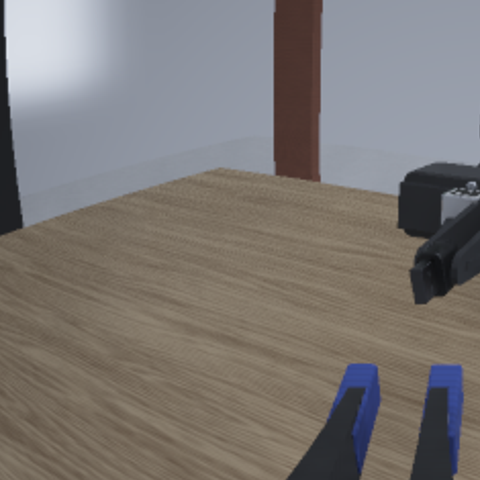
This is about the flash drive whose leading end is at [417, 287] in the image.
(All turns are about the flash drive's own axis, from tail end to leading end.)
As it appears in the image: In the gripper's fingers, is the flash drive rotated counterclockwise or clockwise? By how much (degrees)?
Counterclockwise, 12°

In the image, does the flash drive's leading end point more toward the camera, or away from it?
Toward

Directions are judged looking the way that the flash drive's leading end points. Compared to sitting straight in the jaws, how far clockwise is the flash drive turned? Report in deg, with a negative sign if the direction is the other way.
+12

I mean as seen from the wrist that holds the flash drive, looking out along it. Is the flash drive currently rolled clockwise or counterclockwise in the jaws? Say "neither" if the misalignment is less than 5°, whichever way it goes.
Clockwise
